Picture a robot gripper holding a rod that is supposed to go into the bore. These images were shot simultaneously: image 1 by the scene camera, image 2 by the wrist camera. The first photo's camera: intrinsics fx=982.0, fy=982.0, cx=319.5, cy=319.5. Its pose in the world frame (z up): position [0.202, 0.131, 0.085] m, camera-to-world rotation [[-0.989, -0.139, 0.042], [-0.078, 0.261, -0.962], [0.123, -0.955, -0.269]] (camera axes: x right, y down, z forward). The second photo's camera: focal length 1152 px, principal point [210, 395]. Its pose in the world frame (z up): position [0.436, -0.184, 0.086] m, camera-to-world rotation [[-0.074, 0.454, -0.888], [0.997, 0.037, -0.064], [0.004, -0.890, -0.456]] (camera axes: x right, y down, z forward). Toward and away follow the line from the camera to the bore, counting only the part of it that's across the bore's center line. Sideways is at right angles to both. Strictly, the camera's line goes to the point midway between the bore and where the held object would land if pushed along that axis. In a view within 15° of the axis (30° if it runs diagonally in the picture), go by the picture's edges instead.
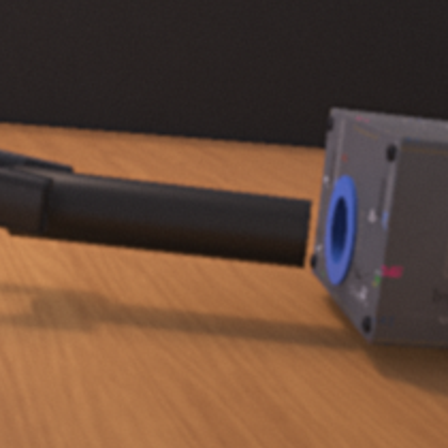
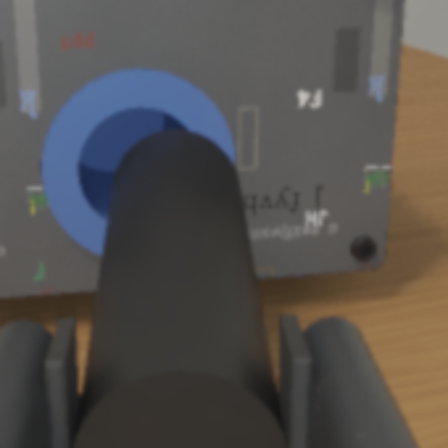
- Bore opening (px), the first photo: [338, 230]
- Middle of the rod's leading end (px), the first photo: [308, 234]
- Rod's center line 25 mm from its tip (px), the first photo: [236, 226]
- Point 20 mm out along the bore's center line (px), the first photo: [283, 225]
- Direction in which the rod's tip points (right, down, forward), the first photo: [0.99, 0.11, 0.06]
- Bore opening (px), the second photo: [140, 169]
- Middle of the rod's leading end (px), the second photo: [176, 192]
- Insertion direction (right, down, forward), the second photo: [-0.21, -0.45, 0.87]
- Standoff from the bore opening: 12.0 mm
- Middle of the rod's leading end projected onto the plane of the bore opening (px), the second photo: [165, 175]
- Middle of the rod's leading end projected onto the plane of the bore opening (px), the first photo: [341, 237]
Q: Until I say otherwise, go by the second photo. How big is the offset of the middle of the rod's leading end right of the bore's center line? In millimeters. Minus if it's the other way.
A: 3.7
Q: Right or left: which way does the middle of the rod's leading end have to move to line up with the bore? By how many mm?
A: 3.7 mm left
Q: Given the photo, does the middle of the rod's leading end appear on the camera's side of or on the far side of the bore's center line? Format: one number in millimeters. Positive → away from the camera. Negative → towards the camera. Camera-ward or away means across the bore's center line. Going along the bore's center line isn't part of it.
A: 3.6
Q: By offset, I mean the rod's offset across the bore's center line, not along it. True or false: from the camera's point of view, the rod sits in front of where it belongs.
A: False
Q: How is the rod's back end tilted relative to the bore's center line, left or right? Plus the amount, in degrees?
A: 9° left
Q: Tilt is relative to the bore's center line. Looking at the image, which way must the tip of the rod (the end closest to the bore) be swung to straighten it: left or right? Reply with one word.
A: left
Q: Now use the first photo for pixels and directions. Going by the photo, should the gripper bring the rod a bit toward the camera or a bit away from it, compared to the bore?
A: A bit away from the camera, 4.6 mm.
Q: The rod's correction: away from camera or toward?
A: Away from the camera.
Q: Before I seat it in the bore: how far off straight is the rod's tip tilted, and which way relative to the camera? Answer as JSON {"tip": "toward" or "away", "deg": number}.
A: {"tip": "toward", "deg": 10}
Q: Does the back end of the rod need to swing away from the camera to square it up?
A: No
